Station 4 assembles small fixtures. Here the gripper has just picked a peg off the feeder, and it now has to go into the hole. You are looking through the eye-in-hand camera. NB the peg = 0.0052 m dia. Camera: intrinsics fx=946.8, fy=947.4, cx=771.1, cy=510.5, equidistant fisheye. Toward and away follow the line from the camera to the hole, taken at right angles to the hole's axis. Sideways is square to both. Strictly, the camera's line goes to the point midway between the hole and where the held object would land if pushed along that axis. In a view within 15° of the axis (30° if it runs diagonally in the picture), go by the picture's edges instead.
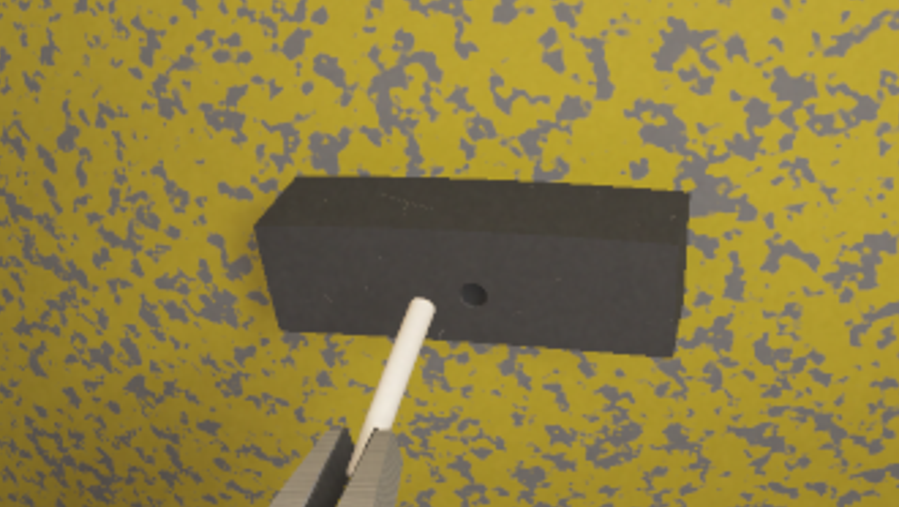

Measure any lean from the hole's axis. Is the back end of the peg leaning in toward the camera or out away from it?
away
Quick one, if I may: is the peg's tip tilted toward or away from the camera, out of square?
Toward
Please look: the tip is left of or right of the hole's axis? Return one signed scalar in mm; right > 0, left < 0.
-8.8
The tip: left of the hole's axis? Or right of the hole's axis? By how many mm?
8.8 mm left
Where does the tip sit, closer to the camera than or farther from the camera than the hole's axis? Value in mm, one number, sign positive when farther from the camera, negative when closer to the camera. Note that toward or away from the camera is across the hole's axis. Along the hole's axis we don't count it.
-13.2
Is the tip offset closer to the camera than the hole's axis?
Yes
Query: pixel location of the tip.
(423,304)
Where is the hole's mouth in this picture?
(473,295)
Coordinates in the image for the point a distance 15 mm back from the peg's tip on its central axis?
(398,367)
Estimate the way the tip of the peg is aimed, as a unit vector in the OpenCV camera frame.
[0.17, -0.91, 0.38]
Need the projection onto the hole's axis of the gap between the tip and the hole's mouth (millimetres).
26.2
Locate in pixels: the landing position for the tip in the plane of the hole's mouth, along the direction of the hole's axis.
(461,236)
